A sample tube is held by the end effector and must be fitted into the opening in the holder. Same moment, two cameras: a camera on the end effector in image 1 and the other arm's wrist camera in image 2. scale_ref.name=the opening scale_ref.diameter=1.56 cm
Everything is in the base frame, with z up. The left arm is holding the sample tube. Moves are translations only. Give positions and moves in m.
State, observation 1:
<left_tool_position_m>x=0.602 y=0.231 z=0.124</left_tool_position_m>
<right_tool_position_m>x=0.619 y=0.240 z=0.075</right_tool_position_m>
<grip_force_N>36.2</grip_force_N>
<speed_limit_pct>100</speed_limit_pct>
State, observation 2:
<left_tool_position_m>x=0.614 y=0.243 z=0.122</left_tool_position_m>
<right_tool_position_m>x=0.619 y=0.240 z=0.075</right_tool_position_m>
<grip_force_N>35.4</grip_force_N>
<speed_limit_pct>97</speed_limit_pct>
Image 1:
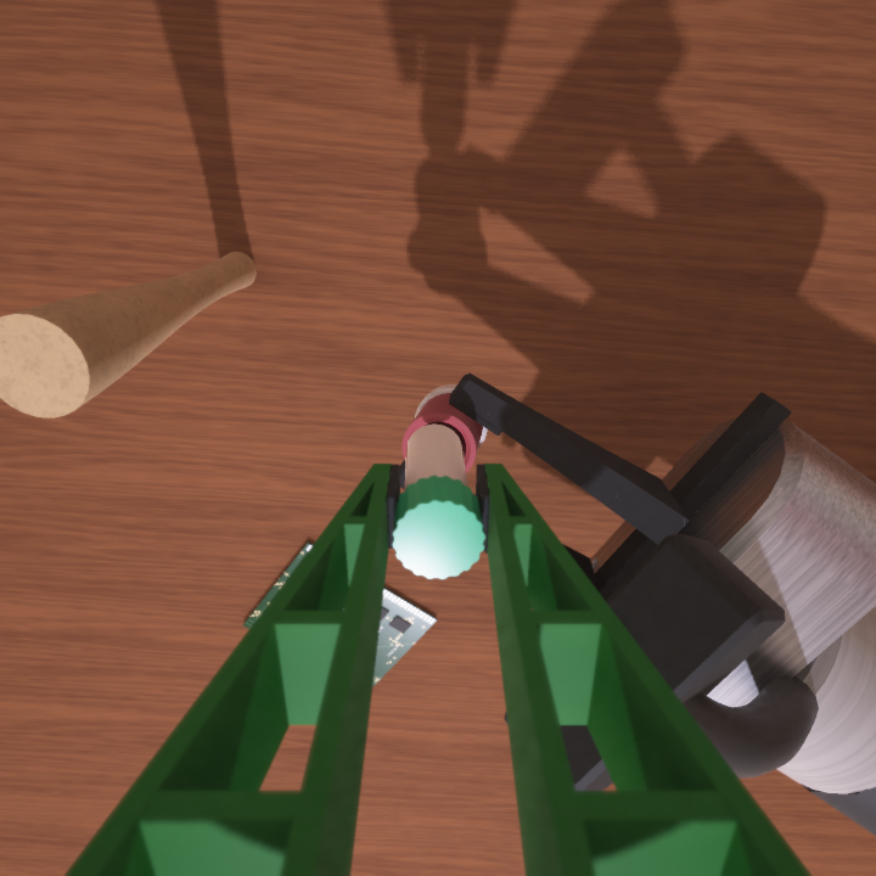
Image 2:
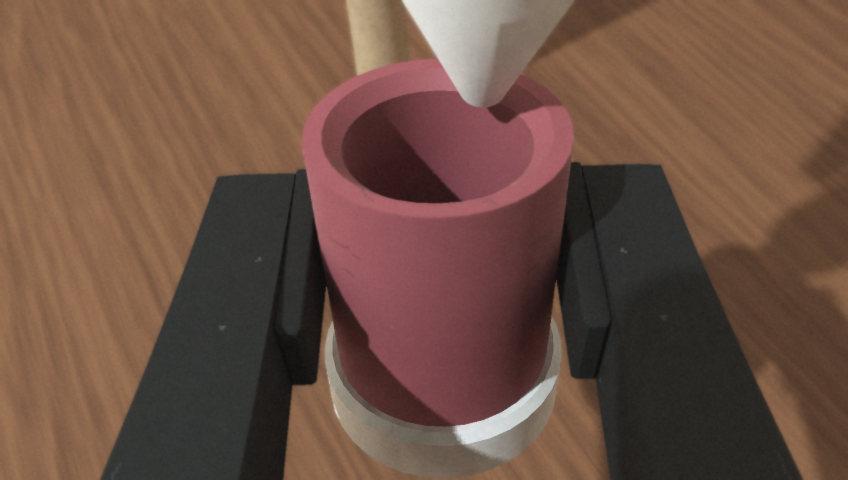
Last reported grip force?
35.4 N
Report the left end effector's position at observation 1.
x=0.602 y=0.231 z=0.124
